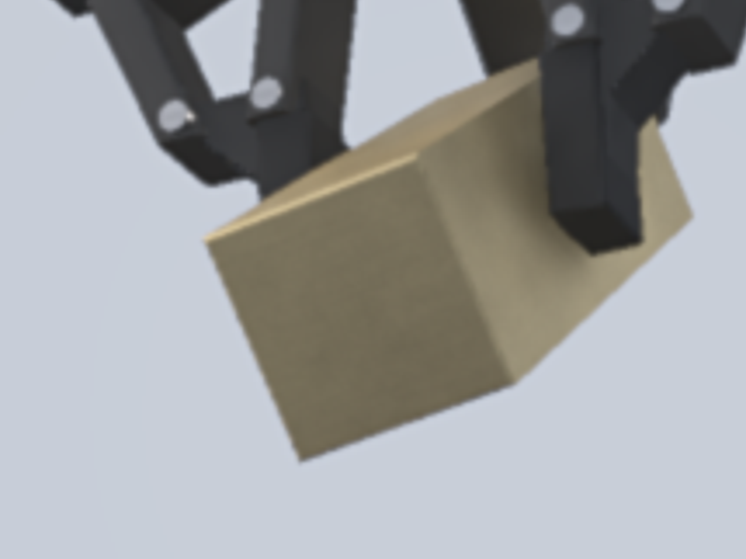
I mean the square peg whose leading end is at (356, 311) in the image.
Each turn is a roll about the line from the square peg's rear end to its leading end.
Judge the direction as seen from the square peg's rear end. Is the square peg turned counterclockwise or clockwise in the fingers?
clockwise
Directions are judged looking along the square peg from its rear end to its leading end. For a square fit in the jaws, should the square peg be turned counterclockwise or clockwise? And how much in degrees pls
counterclockwise, 8°
